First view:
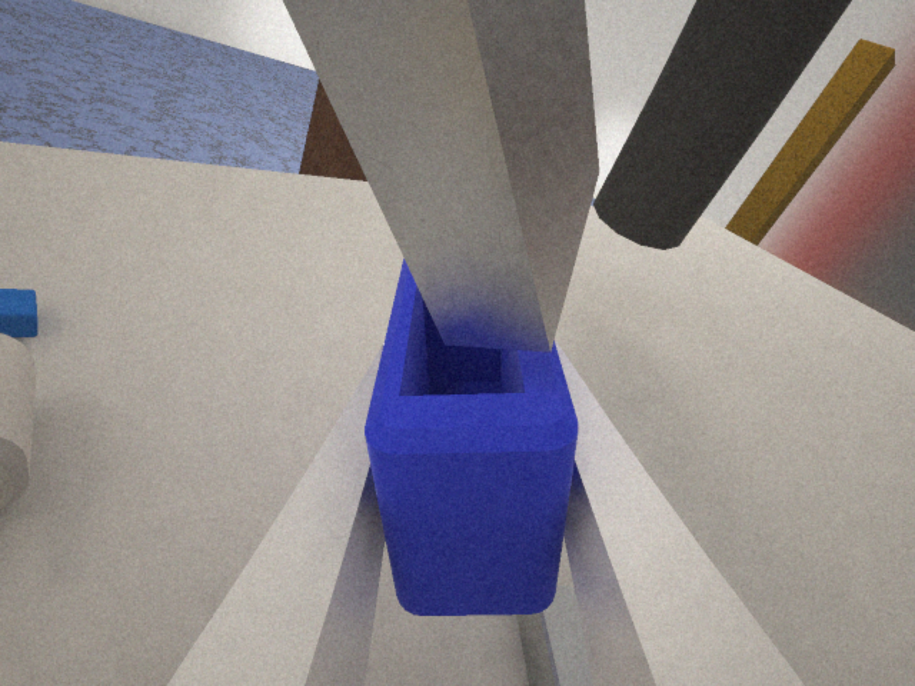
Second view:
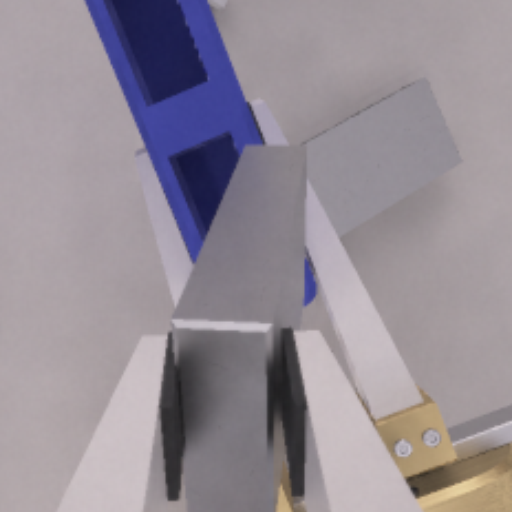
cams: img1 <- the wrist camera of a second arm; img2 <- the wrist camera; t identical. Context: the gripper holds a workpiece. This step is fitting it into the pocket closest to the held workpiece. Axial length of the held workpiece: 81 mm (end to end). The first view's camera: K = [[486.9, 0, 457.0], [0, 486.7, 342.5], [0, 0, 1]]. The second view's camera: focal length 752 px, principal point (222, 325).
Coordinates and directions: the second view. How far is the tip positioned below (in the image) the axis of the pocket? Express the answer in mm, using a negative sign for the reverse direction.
-0.5
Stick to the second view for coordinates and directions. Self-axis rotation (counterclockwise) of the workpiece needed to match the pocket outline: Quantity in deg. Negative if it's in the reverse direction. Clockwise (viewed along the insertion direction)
21
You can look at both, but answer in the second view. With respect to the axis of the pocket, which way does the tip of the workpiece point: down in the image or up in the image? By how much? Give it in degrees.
18° up
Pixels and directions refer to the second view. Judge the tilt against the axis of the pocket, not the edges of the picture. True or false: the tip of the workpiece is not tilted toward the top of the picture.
False
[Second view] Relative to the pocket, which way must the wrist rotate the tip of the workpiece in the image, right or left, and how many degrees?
Left, 8 degrees
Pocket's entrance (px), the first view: (461, 316)
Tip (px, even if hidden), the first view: (531, 253)
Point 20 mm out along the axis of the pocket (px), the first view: (456, 195)
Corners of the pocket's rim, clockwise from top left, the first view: (419, 266), (502, 263), (525, 392), (399, 396)
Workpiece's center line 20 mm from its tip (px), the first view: (501, 118)
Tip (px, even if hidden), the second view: (276, 221)
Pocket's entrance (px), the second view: (229, 220)
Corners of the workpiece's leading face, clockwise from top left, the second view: (249, 147), (303, 147), (301, 290), (252, 288)
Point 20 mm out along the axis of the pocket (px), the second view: (229, 226)
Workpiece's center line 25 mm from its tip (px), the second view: (265, 268)
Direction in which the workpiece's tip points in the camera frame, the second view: [0.15, -0.50, 0.85]
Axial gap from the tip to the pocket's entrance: 12.5 mm
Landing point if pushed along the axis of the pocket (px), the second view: (273, 218)
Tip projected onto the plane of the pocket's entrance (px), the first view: (528, 326)
